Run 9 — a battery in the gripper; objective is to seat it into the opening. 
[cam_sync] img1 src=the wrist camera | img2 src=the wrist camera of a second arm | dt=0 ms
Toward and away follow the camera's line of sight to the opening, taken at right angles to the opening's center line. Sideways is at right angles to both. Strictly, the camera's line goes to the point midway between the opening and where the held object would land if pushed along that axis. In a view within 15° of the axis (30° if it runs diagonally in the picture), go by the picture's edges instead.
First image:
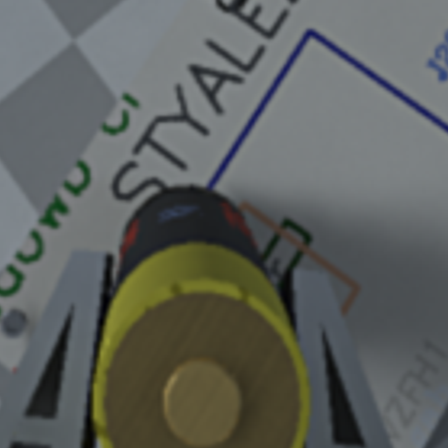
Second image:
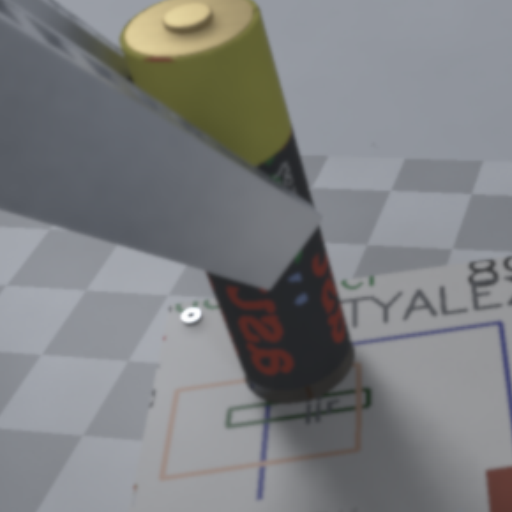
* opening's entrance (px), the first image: [187, 258]
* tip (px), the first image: [188, 262]
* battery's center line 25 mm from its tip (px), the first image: [192, 297]
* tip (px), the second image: [296, 350]
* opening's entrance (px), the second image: [299, 362]
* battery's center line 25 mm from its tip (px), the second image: [263, 251]
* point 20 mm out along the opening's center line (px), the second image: [274, 285]
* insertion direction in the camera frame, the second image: [0.09, 0.75, 0.66]
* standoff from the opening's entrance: 3 mm
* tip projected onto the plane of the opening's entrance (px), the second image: [300, 362]
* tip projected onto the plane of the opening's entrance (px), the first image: [188, 258]
